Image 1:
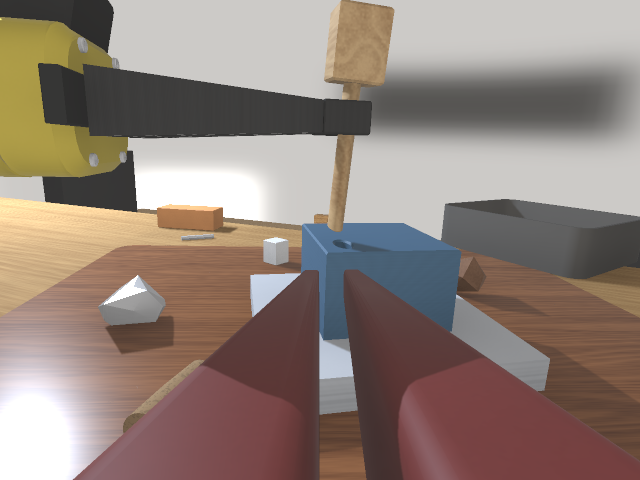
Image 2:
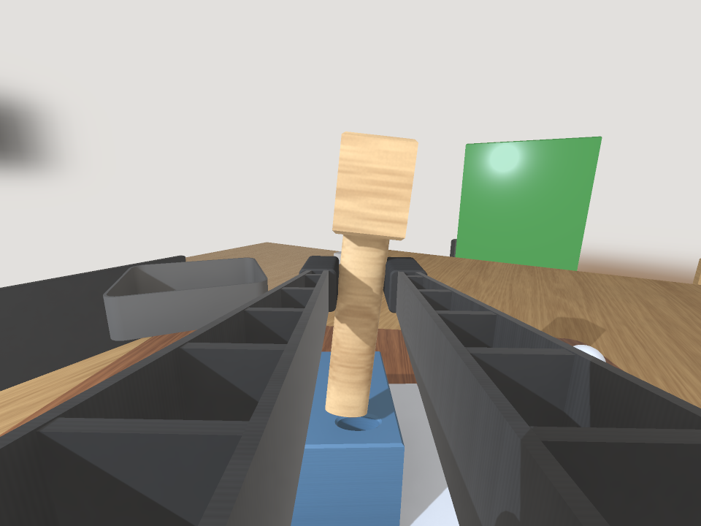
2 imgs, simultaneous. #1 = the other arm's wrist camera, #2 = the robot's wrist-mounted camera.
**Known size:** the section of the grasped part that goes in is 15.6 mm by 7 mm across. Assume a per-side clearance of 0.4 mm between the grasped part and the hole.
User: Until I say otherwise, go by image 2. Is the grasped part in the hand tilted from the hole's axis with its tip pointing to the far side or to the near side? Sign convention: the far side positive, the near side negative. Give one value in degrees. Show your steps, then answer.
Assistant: If it were straight, the grasped part would be seen about 51° from end-on
It's seen about 54° from end-on
Its upper end leans 54 - 51 = 3° to the far side, so its tip points to the near side
So: -3

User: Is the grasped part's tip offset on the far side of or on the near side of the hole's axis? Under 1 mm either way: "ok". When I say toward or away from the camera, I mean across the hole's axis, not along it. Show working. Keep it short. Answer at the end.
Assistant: Image 2: tip at x=346, y=411, hole at x=358, y=421
Image 1: tip at x=334, y=227, hole at x=343, y=244
Let g be the gap along the axis, d the offset away from image 2's camera, and s the offset to the right in image 2
s ≈ -4.7 mm
In image 2 it looks 3.1 mm out along the axis: 0.76 g + 0.65 d + 0.02 s = 3.1
In image 1 it looks -4.4 mm across the axis (right is positive): 0.98 d + 0.22 s = -4.4
Solving: g = 7.1 mm, d = -3.4 mm
So: near side

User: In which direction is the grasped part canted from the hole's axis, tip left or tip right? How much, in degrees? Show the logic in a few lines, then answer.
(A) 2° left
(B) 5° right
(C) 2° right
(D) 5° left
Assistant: Tip at x=346, y=411
50 mm back along its center line: x=361, y=279
If it were straight, that would be at x=347, y=281
The difference has a component of 13.7 px right
At about 2.98 px/mm, that's 13.7 / 2.98 = 4.6 mm
Its upper end leans asin(4.6 / 50) = 5° that way, so its tip points left
So: D

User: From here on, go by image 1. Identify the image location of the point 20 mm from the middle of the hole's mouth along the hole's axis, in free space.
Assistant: x=345, y=202

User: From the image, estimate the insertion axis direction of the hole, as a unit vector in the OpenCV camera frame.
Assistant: [-0.03, 0.97, 0.23]

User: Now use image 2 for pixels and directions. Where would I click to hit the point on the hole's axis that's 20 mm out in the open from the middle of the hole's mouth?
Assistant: x=359, y=375

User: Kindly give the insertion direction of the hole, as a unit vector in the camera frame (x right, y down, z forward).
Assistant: [-0.01, 0.97, 0.23]

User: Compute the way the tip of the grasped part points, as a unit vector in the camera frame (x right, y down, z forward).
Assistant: [-0.11, 0.98, 0.17]

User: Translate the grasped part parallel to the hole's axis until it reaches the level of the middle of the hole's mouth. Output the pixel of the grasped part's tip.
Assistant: x=345, y=427

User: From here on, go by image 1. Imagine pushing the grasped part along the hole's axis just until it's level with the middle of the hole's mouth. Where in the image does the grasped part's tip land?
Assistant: x=334, y=241

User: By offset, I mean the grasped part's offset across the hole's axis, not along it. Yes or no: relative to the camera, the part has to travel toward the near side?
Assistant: Yes

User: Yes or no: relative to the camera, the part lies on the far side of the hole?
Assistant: Yes
